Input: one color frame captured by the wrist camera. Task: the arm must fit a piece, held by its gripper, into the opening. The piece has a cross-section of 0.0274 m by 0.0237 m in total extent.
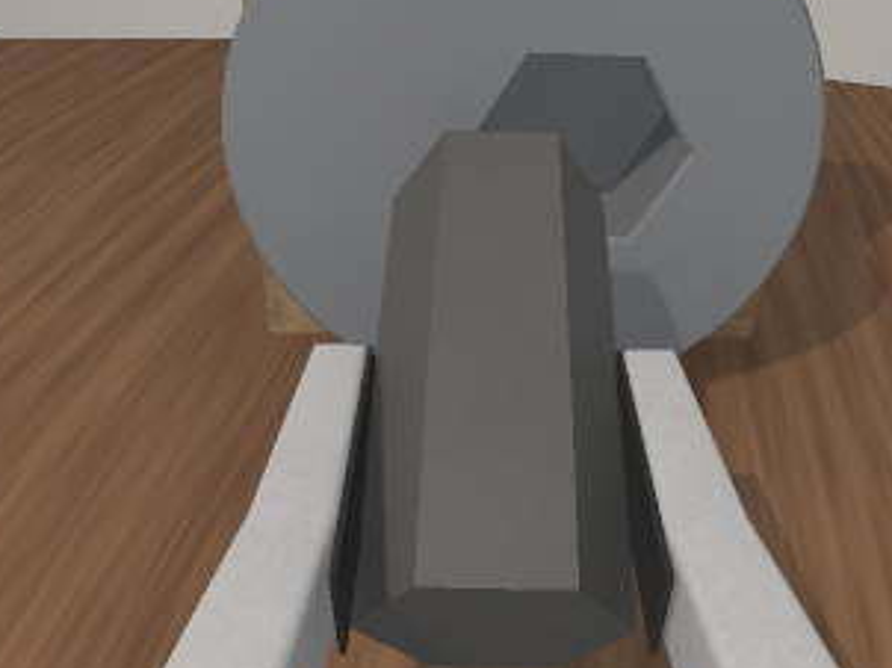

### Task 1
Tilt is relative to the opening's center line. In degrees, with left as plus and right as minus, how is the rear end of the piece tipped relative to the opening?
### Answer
+4.8°
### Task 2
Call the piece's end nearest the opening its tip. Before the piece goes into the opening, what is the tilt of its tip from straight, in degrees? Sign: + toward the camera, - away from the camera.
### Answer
+20.4°
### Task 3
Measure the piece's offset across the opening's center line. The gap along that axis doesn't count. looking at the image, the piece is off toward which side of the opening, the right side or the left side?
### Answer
the left side
